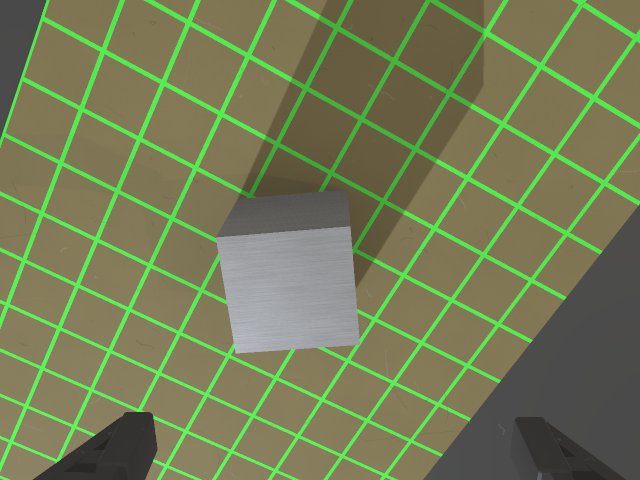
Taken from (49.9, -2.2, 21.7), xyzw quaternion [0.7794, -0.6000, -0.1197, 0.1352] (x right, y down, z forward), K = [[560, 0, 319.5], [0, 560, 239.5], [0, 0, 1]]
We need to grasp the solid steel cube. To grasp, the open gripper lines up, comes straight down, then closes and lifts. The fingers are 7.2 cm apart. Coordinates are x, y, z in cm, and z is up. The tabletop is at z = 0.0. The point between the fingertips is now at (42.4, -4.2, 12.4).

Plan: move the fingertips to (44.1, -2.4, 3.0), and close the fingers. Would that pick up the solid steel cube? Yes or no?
No
